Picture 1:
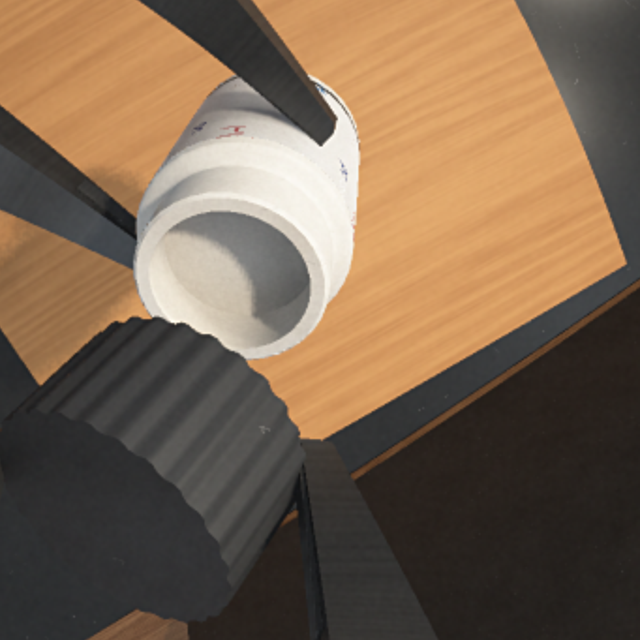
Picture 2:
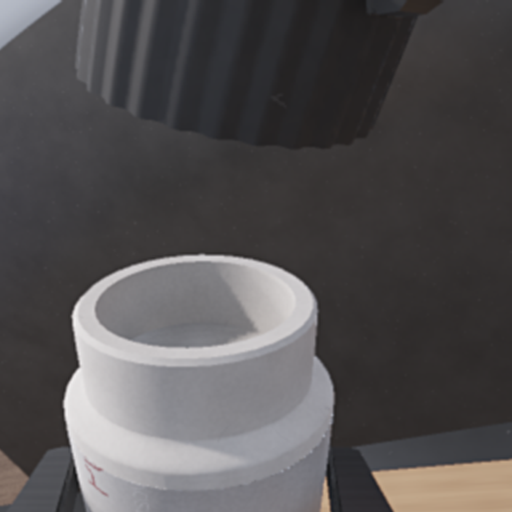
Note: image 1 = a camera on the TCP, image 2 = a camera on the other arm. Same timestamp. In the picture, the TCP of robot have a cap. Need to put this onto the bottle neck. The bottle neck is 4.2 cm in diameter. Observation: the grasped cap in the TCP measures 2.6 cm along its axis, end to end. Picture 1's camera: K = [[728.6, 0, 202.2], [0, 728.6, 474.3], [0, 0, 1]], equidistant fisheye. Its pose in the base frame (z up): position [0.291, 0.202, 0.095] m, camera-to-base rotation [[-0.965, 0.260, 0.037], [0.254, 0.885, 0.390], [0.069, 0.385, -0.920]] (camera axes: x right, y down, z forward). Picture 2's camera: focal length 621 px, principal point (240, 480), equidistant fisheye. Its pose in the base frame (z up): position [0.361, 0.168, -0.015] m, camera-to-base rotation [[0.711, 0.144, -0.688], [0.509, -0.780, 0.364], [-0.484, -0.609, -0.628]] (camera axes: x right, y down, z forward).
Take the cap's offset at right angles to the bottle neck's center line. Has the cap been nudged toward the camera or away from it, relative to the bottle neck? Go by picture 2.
Away from it
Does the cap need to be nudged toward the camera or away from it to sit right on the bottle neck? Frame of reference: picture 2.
Toward it
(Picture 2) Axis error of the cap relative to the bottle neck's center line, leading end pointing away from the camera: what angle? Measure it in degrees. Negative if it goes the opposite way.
+15
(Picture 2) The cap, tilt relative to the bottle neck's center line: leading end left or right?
Left
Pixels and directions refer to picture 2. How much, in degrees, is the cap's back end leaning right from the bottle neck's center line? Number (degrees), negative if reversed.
+12
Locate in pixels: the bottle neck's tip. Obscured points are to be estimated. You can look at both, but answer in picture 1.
(228, 284)
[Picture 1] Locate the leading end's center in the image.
(188, 427)
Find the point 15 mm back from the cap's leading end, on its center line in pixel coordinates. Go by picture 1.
(141, 482)
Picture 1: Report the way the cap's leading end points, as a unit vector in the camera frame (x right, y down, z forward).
[0.51, -0.65, 0.56]
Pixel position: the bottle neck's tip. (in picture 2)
(194, 298)
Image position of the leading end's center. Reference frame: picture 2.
(228, 79)
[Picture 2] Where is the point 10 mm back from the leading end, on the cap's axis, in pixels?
(243, 21)
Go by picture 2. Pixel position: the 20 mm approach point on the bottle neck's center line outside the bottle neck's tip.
(190, 186)
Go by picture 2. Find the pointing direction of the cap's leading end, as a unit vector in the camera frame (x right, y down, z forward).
[-0.22, 0.53, 0.82]
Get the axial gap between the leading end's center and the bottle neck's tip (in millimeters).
37.0
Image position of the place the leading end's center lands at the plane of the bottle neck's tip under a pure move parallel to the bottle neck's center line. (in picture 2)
(230, 288)
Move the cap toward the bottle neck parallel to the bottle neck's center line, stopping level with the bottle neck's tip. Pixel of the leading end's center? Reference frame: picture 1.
(225, 311)
